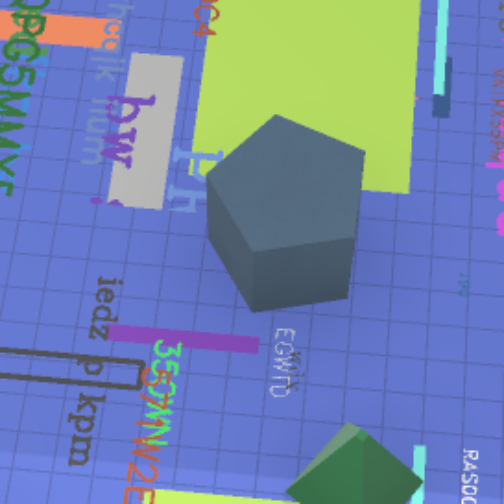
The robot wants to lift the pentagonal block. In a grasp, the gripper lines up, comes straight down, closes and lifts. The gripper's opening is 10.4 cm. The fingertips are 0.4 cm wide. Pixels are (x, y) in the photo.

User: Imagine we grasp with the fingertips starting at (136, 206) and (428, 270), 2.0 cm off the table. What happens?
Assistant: It's held firmly, and lifts cleanly.
